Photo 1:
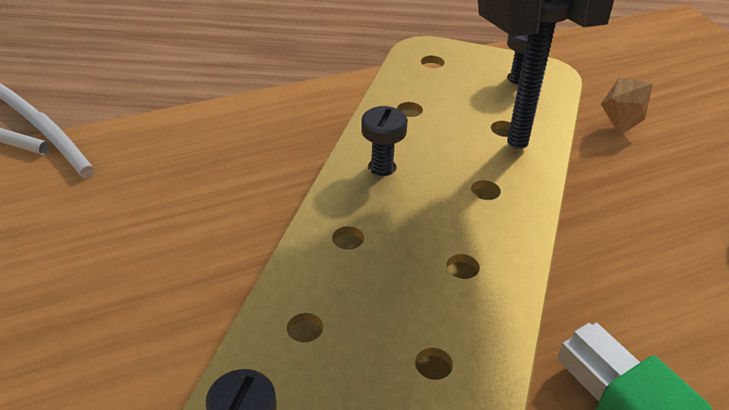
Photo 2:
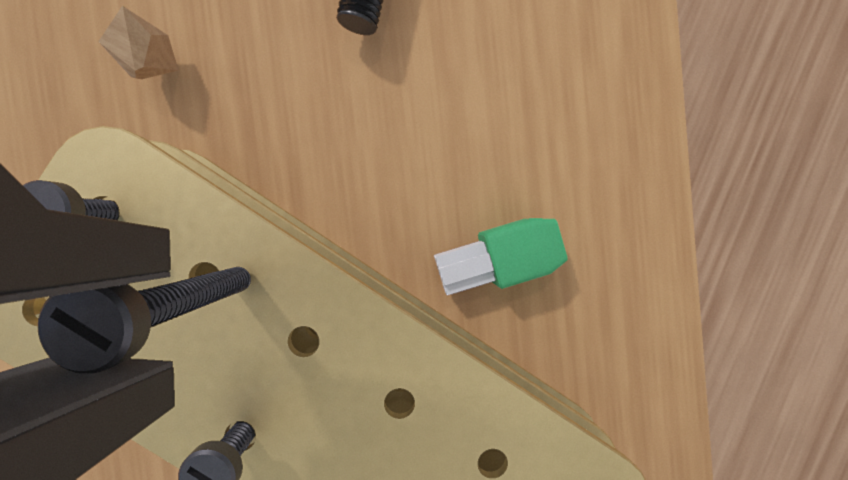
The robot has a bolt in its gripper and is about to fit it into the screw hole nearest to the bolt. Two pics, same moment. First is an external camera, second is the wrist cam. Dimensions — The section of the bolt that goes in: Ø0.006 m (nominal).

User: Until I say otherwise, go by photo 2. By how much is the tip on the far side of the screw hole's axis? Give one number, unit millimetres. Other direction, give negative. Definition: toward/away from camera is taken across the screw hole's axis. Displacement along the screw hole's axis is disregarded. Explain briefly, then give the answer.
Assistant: Photo 2: tip at [238, 279], screw hole at [204, 277]
Photo 1: tip at [517, 142], screw hole at [504, 128]
Let g be the gap along the axis, d the offset away from photo 2's camera, and s the offset downward in photo 2
s ≈ 2.5 mm
In photo 2 it looks -6.5 mm out along the axis: 0.48 g + 0.88 d - 0.02 s = -6.5
In photo 1 it looks -3.1 mm out along the axis: 0.81 g + 0.4 d - 0.42 s = -3.1
Solving: g = 1.5 mm, d = -8.1 mm
Final answer: -8.1
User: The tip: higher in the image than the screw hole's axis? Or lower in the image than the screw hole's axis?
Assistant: Lower
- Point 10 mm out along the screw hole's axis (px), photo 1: [509, 98]
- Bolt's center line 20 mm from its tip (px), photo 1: [531, 79]
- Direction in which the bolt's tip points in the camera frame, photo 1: [-0.03, 0.73, 0.68]
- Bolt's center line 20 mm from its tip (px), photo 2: [189, 294]
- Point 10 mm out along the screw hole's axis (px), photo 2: [179, 284]
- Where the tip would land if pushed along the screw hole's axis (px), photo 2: [241, 278]
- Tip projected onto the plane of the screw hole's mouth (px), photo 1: [516, 147]
